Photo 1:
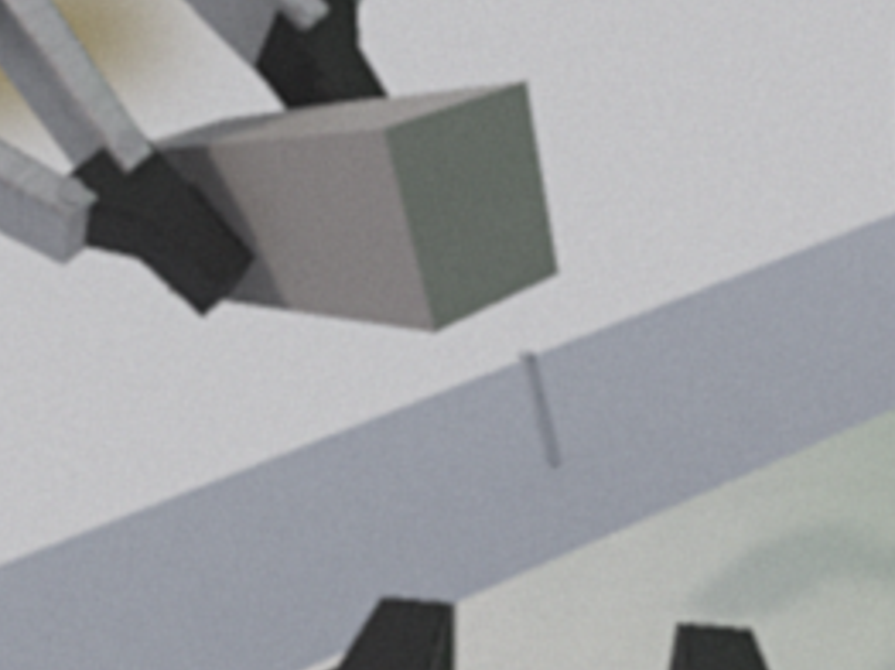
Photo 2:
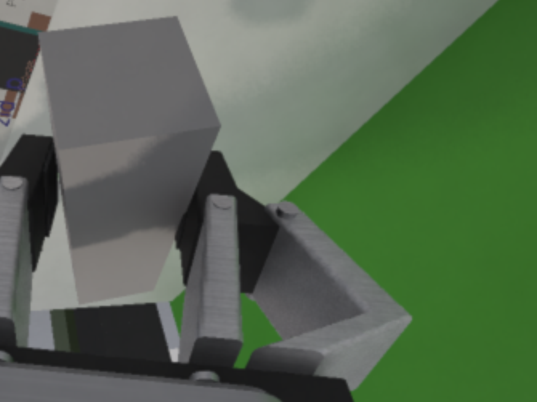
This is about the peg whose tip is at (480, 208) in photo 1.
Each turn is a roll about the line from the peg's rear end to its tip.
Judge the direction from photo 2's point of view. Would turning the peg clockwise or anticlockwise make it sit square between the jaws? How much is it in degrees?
Clockwise, 16.4°
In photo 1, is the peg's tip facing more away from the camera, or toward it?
Toward
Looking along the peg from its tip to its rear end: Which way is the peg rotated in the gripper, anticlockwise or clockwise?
Clockwise
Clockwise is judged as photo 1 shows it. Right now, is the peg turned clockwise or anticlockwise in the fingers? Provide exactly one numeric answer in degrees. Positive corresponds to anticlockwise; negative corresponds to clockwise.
-16.4
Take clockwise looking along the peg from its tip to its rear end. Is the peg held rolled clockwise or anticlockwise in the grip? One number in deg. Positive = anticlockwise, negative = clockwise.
-16.4
